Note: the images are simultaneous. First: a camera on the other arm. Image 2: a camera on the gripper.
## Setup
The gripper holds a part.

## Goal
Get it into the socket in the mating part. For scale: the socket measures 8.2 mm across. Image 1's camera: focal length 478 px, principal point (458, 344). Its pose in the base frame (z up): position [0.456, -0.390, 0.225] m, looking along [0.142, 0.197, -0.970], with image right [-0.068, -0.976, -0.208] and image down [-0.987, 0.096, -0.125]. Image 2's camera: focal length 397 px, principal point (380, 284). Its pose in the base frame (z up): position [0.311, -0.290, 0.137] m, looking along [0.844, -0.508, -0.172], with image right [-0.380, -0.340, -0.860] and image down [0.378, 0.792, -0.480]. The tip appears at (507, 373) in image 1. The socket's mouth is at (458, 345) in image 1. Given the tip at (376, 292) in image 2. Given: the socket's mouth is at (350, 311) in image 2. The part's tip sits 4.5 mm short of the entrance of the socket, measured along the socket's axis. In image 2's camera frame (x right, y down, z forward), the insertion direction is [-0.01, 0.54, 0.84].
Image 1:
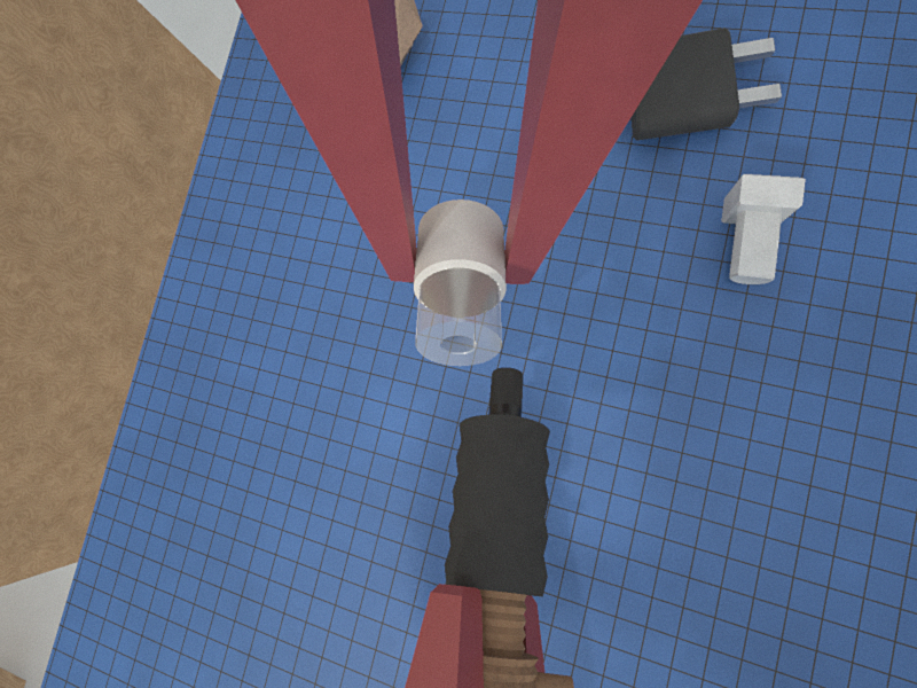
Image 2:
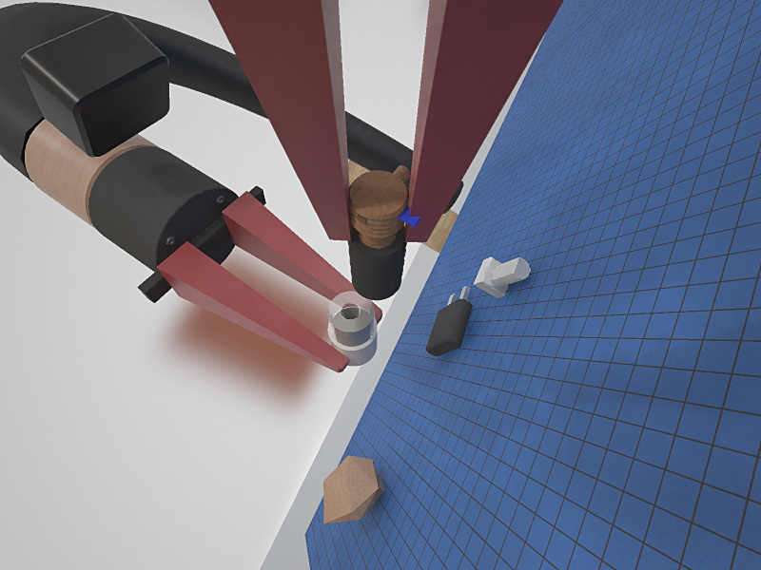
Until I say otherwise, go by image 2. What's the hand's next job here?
Swing the part's rear end 6° away from the camera, pivoting on its tip. Move the part 11.9 mm left and 6.5 mm toward the camera. Then push it straight in.
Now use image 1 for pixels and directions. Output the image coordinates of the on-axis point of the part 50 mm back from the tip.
(493, 600)
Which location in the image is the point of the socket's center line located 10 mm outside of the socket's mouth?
(457, 382)
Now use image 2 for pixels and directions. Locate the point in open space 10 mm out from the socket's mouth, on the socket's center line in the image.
(349, 299)
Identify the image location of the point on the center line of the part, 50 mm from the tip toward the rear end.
(377, 229)
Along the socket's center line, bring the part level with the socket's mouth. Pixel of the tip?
(376, 297)
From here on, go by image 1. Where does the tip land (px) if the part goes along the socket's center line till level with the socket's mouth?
(507, 358)
